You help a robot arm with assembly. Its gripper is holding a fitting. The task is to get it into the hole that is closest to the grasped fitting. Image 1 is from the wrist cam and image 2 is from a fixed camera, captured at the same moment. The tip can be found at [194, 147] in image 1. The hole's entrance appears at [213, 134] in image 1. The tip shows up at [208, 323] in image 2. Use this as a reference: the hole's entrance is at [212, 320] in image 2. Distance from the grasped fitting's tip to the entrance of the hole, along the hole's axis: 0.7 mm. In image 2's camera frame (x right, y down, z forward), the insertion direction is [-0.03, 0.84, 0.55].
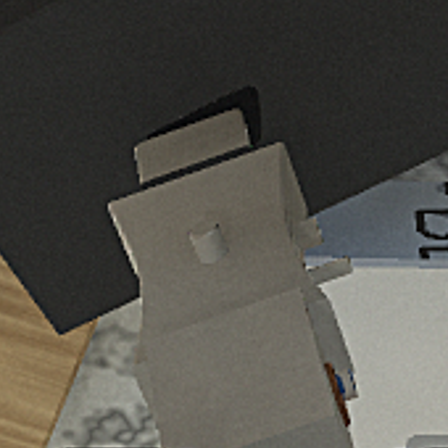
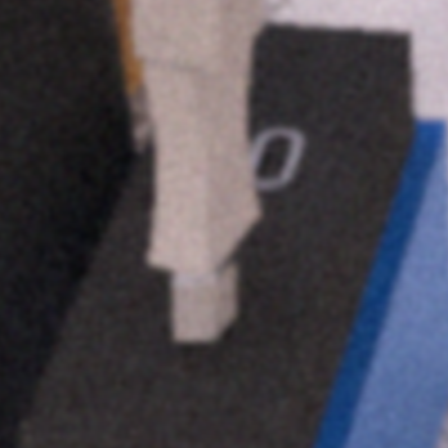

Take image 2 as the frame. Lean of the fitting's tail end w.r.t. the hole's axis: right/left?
Right
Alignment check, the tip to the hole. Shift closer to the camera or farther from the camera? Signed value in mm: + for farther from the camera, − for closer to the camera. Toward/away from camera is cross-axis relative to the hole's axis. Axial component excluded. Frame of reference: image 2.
1.4
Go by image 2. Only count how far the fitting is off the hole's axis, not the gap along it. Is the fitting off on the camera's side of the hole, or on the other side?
the camera's side
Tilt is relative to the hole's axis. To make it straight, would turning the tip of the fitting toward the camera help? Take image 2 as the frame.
No
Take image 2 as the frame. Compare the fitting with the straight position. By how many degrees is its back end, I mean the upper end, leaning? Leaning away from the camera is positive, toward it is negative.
+7°
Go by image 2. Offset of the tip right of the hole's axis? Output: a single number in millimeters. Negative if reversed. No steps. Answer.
-0.4
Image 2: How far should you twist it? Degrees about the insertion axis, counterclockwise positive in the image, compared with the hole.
+11
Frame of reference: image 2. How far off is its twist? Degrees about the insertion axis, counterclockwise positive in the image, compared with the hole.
-11
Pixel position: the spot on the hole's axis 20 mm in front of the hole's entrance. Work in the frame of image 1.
[210, 283]
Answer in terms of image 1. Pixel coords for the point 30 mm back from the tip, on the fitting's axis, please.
[242, 363]
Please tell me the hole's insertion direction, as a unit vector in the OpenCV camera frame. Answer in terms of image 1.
[-0.02, -0.68, 0.74]
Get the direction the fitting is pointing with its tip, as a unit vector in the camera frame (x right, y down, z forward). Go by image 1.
[-0.14, -0.63, 0.76]
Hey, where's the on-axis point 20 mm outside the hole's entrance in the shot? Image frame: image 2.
[198, 153]
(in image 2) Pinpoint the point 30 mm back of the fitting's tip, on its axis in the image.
[199, 49]
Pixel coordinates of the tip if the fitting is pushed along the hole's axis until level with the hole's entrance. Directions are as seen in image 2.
[208, 329]
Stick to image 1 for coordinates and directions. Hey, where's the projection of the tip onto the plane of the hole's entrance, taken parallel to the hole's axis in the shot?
[195, 143]
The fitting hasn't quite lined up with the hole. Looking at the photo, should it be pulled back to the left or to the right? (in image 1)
It should be pulled back to the right.
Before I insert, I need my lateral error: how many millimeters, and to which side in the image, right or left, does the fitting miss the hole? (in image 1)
1.3 mm, left
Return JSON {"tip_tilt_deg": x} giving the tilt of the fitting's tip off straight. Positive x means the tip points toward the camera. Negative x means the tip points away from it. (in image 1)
{"tip_tilt_deg": -3}
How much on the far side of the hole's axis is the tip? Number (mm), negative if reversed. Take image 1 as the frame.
0.7
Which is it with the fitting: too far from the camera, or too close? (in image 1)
Too far from the camera, 0.7 mm.
